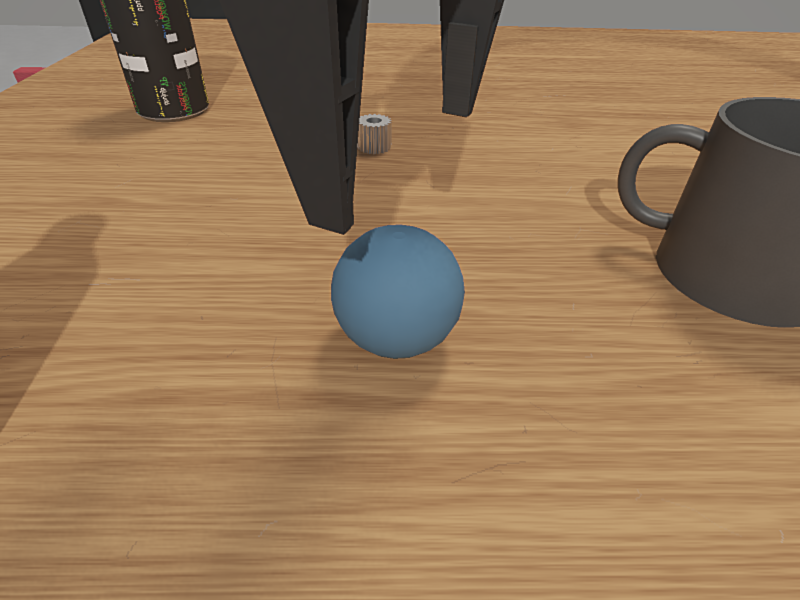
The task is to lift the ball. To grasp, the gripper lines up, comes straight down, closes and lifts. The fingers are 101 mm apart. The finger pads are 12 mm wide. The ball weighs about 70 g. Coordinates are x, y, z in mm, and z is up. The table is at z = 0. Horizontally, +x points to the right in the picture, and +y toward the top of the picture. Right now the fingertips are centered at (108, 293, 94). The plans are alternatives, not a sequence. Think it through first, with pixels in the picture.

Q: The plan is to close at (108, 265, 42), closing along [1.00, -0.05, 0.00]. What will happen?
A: Open fingertips: (279, 303) and (528, 316)
Their height above the table: 42 mm
Way in: clear.
The fingers overlap it by 12 mm from their tips.
They meet a corner or a slope.
That's too steep for friction to hold.
Answer: It slips out as the fingers close.

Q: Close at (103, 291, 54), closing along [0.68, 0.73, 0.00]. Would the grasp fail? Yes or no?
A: Open fingertips: (297, 304) and (462, 207)
Their height above the table: 54 mm
Way in: clear.
The fingers overlap it by 7 mm from their tips.
They meet a corner or a slope.
That's too steep for friction to hold.
Answer: Yes
